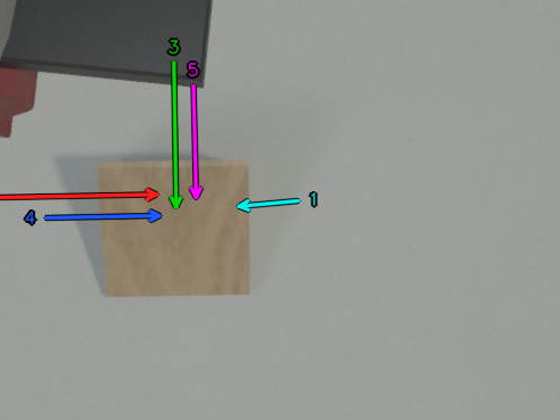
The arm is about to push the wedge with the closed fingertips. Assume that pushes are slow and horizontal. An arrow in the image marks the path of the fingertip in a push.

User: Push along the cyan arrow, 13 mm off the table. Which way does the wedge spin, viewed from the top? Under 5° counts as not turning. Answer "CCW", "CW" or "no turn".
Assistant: no turn

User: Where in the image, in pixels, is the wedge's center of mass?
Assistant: (176, 214)

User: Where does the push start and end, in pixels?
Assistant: From (298, 200) to (239, 206)
